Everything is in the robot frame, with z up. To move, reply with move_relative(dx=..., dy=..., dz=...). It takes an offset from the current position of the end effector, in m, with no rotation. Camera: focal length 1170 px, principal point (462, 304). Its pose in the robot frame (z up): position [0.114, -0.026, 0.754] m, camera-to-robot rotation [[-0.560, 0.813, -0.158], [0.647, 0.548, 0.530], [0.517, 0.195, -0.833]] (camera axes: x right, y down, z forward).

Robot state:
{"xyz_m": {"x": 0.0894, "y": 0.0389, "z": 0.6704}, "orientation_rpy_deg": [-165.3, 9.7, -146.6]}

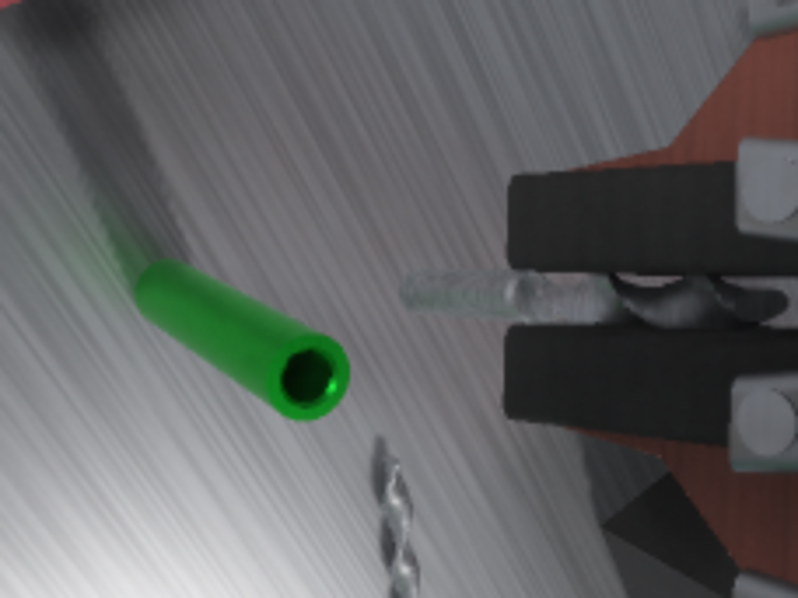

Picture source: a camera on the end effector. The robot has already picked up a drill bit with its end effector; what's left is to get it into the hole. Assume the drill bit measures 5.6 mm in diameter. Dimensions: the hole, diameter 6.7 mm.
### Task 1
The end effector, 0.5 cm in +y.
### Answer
move_relative(dx=0.0000, dy=0.0050, dz=0.0000)
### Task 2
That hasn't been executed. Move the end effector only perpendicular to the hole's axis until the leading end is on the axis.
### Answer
move_relative(dx=0.0165, dy=-0.0045, dz=0.0000)
